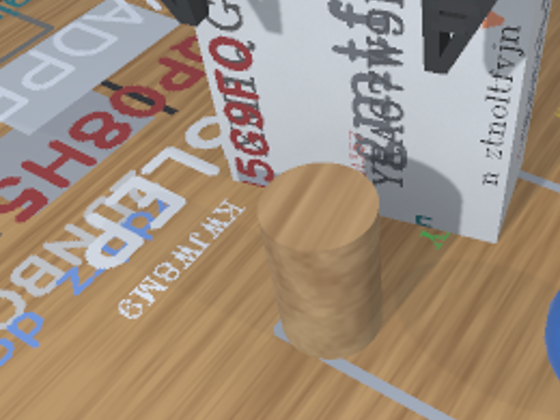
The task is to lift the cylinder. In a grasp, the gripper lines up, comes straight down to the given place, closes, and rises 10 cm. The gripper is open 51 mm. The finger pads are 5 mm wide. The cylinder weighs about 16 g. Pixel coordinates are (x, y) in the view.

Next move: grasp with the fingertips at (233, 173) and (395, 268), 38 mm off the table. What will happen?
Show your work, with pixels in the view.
Way in: clear.
The fingers overlap it by 7 mm from their tips.
Width at the pads: 27 mm
Once gripped, the pads press on it head-on.
Weight: about 16 g
Center of mass: (325, 265), 0 mm horizontally from the middle of where it's gripped
The pads can hold that.
Answer: It's held firmly, and lifts cleanly.
